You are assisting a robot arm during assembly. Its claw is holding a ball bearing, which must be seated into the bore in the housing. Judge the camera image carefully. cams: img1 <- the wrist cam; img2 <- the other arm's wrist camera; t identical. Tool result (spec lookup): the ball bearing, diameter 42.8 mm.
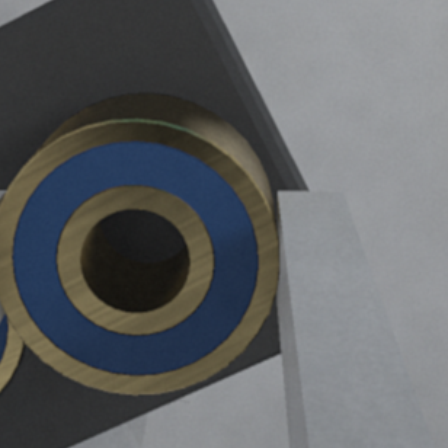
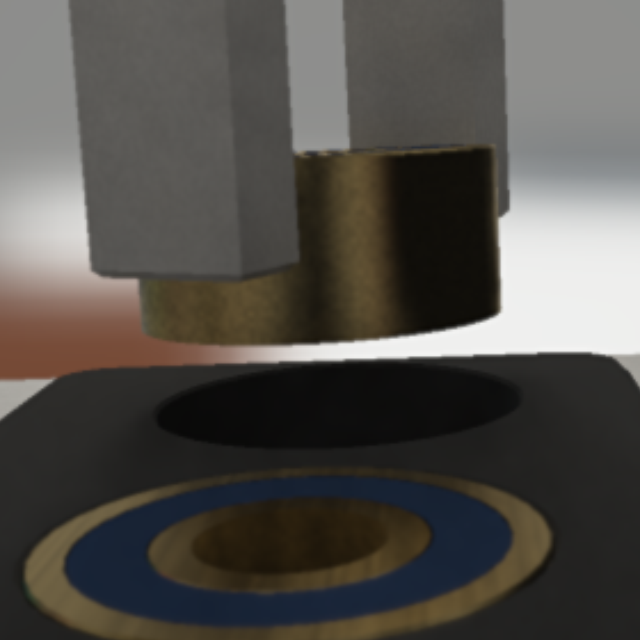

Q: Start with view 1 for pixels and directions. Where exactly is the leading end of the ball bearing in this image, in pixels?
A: x=147, y=217
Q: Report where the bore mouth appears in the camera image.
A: x=147, y=210
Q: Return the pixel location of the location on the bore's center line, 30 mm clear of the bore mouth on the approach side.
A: x=123, y=280
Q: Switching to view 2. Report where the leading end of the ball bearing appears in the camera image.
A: x=322, y=316
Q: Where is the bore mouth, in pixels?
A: x=338, y=400
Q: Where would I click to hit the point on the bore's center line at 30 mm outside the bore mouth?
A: x=325, y=146
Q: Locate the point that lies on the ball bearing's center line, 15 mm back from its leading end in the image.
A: x=315, y=190
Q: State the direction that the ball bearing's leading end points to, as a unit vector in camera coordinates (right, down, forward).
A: [0.05, 0.99, 0.13]
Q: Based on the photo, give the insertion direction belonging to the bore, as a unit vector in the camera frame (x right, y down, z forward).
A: [0.05, 0.99, 0.16]
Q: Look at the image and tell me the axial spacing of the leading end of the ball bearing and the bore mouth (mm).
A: 10 mm
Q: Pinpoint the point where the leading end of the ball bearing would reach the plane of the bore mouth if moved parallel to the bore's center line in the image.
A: x=327, y=396
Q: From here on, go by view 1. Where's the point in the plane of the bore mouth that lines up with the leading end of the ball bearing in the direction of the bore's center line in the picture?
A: x=153, y=198
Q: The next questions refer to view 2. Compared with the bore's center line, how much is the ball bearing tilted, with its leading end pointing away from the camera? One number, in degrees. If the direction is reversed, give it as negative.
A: -1
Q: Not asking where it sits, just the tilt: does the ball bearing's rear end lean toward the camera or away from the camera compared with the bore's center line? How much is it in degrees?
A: Away, 1°
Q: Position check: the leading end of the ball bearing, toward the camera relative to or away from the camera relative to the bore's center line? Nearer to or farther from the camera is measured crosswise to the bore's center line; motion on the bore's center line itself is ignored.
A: Away
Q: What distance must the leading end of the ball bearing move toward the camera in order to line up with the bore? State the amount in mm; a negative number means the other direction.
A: 2
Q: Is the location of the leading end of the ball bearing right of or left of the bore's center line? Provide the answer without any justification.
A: Left
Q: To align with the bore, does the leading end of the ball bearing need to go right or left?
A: Right
